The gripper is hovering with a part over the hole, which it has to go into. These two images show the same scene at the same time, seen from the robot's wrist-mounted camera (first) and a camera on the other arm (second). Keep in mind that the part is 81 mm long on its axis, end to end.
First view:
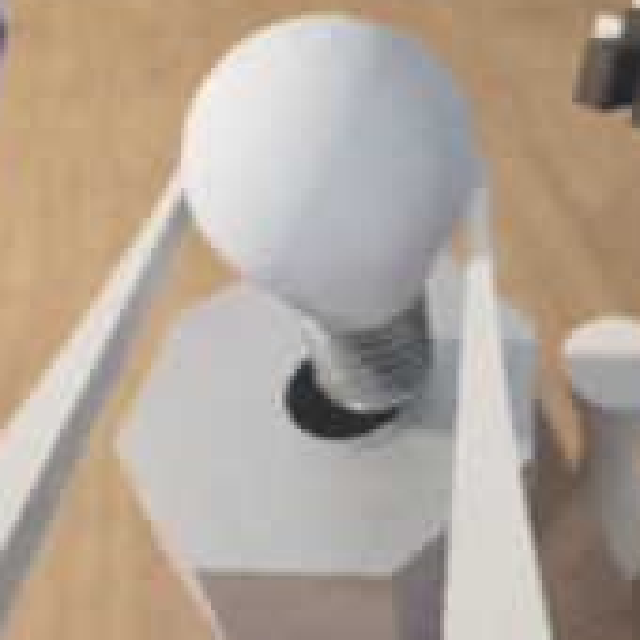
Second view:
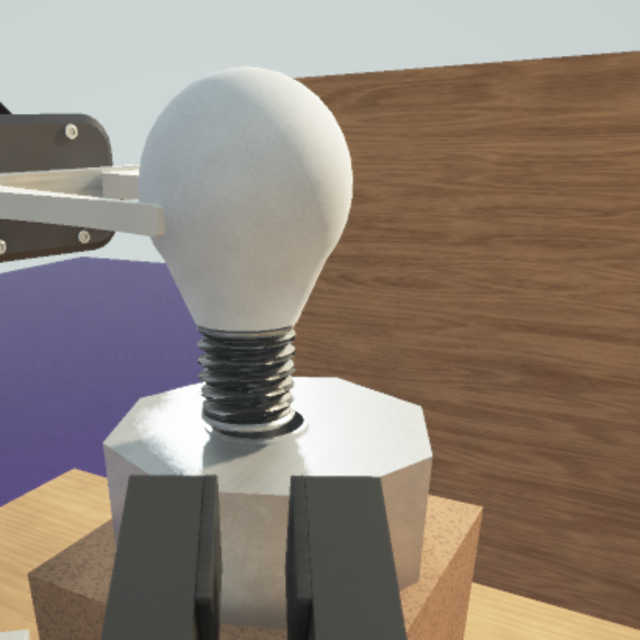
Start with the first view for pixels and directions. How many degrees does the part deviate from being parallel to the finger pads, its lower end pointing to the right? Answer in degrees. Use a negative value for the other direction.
2

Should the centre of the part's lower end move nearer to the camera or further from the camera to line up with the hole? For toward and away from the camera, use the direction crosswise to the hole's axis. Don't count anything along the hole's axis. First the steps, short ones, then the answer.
The first view: lower end at (376, 364), hole at (347, 387)
The second view: lower end at (246, 417), hole at (256, 419)
Let g be the gap along the axis, d the offset away from the first view's camera, and s the offset to the right in the first view
s ≈ 6.9 mm
In the first view it looks 3.5 mm out along the axis: 0.64 g + 0.77 d - 0.02 s = 3.5
In the second view it looks 0.7 mm out along the axis: 0.93 g - 0.21 d - 0.3 s = 0.7
Solving: g = 3.4 mm, d = 1.9 mm
Answer: nearer

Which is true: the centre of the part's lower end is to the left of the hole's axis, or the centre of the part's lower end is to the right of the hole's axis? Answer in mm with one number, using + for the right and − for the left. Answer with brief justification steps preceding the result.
Lower end at (376, 364), hole at (347, 387)
Gap along the axis ≈ 3.4 mm
Pushed straight in, it lands at (378, 374)
Its miss has a component of 32.5 px to the right
Scale that way ≈ 4.69 px/mm
Offset = 32.5 / 4.69 = 6.9 mm
Answer: 6.9
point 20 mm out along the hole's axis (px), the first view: (335, 324)
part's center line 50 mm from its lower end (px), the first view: (339, 187)
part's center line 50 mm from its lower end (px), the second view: (245, 219)
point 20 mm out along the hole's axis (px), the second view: (255, 350)
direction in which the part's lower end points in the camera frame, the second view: [0.02, 0.91, 0.40]
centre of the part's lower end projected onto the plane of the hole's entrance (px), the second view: (247, 429)

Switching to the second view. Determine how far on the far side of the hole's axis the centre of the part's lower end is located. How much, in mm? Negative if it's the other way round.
-6.8

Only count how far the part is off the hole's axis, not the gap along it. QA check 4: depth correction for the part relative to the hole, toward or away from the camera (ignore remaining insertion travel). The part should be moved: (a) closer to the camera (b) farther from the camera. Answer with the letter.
b
